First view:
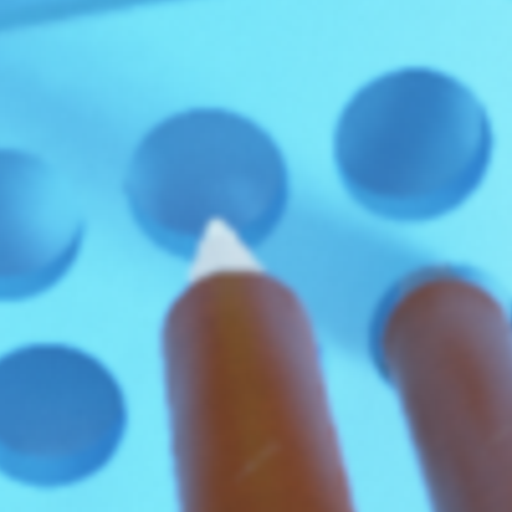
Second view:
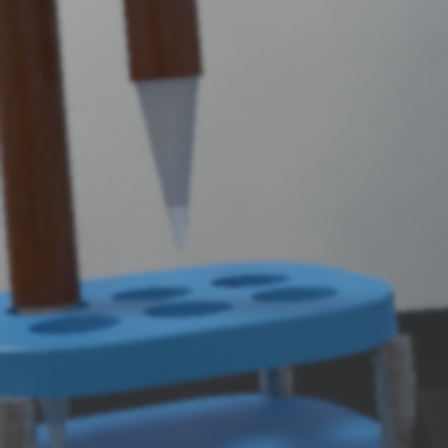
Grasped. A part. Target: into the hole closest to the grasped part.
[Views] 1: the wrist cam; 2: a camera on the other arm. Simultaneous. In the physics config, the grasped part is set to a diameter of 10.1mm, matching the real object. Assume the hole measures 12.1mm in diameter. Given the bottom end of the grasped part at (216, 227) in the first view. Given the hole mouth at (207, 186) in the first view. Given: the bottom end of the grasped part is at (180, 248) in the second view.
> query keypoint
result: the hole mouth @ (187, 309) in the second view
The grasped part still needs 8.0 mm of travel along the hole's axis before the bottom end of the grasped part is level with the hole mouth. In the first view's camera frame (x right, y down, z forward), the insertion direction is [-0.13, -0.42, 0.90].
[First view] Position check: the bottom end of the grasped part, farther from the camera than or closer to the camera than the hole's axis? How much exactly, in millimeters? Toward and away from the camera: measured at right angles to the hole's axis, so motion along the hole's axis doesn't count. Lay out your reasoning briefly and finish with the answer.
The first view: leading end at (216, 227), hole at (207, 186)
The second view: leading end at (180, 248), hole at (187, 309)
Let g be the gap along the axis, d the offset away from the first view's camera, and s the offset to the right in the first view
s ≈ 0.1 mm
In the first view it looks 3.0 mm out along the axis: 0.31 g + 0.95 d = 3.0
In the second view it looks 8.0 mm out along the axis: 0.98 g + 0.17 d - 0.05 s = 8.0
Solving: g = 8.1 mm, d = 0.5 mm
=> farther, 0.5 mm
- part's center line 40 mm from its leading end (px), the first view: (254, 446)
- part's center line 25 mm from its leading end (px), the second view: (165, 61)
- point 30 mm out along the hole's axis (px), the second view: (169, 83)
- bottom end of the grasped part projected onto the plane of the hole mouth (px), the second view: (185, 308)
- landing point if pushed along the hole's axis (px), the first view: (210, 192)
